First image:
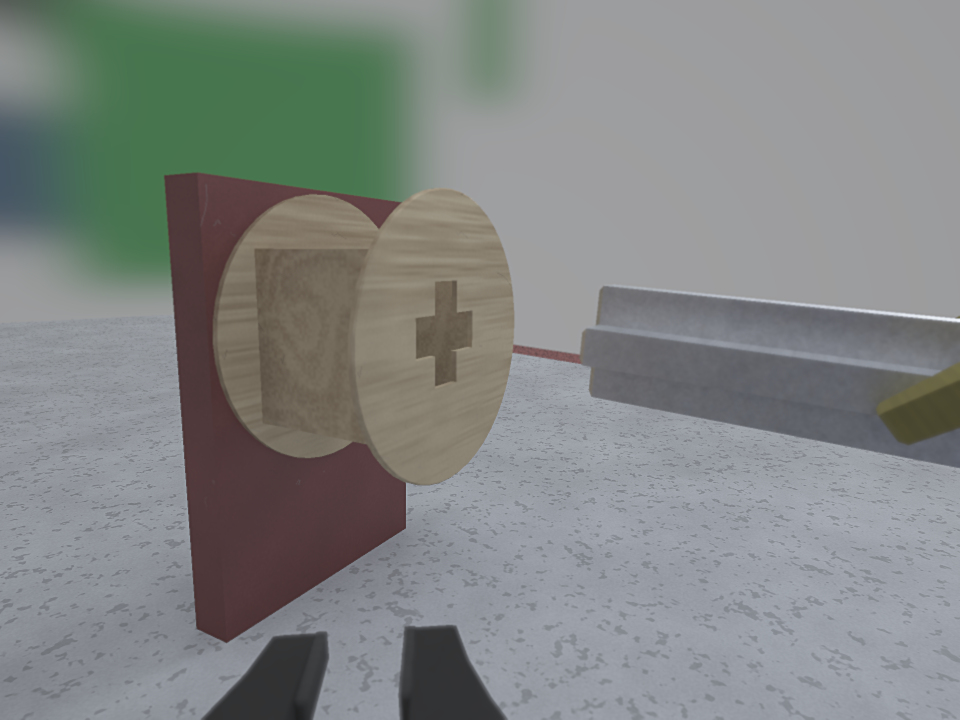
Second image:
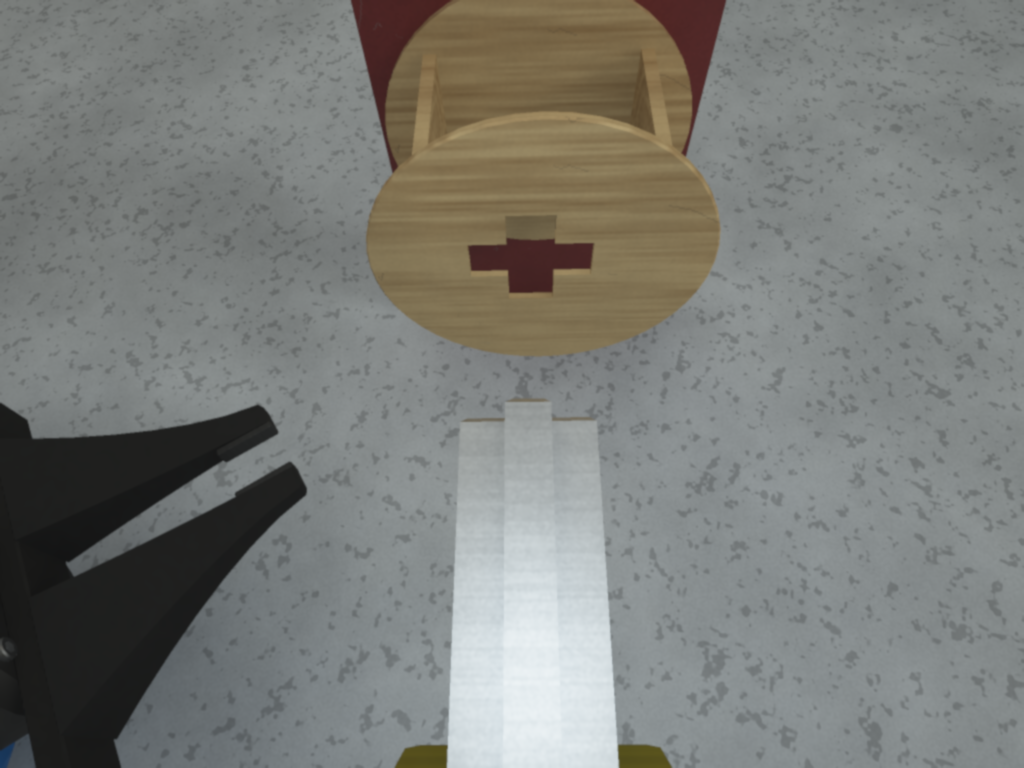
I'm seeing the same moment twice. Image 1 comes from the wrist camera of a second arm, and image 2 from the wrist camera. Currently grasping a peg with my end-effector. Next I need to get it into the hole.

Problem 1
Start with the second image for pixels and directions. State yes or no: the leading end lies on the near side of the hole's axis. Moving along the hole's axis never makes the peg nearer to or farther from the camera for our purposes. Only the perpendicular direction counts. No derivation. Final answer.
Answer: yes
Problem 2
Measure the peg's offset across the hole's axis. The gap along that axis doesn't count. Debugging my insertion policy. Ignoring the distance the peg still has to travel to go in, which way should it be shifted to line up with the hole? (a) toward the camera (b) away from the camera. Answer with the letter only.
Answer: b
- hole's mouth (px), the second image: (530, 260)
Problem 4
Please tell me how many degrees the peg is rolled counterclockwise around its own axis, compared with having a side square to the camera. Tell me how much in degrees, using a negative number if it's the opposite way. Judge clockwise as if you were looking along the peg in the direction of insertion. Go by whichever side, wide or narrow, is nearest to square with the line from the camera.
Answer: 0.0
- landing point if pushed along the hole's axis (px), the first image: (443, 327)
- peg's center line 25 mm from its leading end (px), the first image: (714, 356)
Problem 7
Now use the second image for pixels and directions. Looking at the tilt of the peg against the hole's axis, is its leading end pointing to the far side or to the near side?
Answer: near side
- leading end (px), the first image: (597, 339)
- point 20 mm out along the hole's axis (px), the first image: (515, 339)
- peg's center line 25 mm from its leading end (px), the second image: (530, 559)
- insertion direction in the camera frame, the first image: [-0.87, -0.09, 0.48]
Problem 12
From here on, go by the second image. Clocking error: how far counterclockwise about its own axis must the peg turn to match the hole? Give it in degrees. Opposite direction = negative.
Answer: 0.0
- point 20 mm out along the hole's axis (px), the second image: (532, 335)
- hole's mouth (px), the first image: (446, 333)
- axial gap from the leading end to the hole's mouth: 41 mm
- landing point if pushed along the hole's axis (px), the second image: (525, 255)
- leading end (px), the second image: (528, 423)
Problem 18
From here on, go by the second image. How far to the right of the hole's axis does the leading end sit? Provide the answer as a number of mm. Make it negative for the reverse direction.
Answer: -1
